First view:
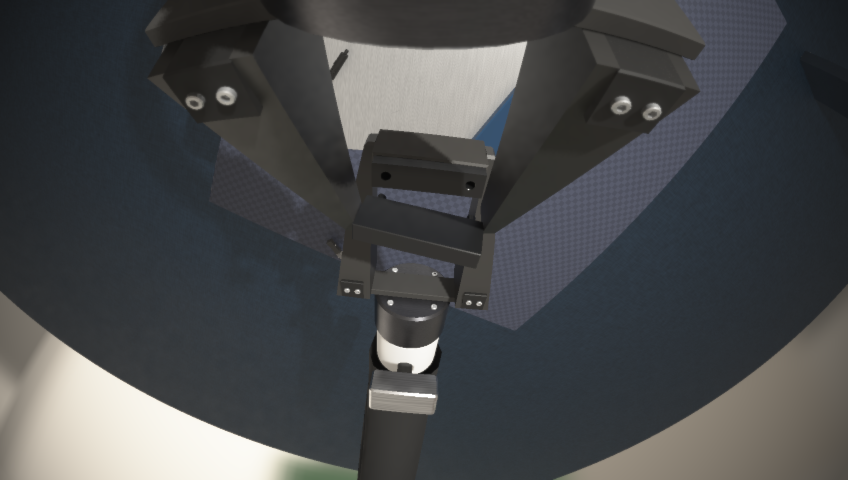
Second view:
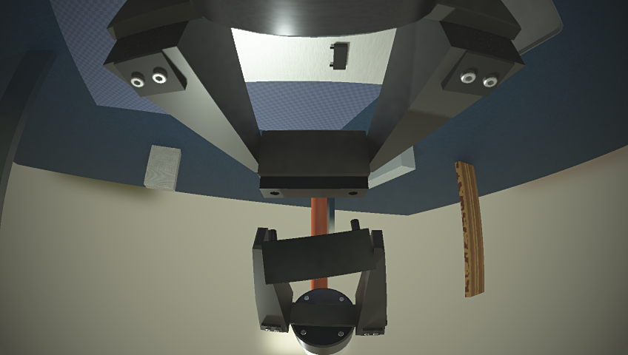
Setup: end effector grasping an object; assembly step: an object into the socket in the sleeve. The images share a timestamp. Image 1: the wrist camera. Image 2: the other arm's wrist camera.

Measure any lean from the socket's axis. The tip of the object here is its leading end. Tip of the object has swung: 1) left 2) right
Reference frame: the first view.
2

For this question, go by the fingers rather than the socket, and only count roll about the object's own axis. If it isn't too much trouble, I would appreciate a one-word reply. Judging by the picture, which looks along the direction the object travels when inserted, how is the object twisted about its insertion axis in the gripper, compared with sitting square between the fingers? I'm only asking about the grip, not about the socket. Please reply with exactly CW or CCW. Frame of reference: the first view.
CW

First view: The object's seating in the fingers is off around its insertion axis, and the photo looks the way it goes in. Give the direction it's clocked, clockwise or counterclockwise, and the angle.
clockwise, 7.3°

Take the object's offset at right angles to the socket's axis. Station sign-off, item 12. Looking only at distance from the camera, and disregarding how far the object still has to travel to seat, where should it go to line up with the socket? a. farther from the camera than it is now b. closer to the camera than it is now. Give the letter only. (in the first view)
b

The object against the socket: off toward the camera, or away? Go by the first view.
away

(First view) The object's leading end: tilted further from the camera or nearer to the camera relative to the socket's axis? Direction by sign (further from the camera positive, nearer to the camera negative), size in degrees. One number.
0.9

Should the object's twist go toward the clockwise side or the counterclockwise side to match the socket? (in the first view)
counterclockwise

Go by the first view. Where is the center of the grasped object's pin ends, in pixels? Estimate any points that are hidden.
(426, 207)

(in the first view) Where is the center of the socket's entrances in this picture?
(428, 180)

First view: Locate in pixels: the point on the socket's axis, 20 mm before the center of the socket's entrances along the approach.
(426, 203)

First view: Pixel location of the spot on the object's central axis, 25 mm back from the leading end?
(416, 239)

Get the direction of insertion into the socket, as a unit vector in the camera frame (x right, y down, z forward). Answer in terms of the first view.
[0.05, -0.69, 0.72]

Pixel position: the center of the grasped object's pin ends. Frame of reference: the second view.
(313, 225)

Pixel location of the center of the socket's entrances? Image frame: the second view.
(314, 193)

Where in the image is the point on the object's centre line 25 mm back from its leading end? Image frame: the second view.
(320, 269)

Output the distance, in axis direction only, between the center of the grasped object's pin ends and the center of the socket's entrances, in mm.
19.7 mm

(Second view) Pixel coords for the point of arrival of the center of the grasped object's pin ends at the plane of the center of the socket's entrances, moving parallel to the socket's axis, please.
(313, 191)

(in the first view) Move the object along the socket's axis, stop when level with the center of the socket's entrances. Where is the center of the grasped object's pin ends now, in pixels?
(428, 184)
